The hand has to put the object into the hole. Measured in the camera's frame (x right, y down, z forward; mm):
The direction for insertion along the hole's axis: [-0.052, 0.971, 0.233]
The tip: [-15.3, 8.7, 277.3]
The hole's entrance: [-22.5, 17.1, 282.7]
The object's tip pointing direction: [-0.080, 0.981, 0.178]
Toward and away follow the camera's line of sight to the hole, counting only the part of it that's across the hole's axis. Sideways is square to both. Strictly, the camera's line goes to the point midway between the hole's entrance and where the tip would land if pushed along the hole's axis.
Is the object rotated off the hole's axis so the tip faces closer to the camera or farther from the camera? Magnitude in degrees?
3° closer
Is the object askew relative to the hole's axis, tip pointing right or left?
Left
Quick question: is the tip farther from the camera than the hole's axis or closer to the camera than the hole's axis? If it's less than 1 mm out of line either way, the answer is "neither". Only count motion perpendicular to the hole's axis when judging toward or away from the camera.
Closer
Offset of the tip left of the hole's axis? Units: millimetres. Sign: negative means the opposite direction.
-6.4
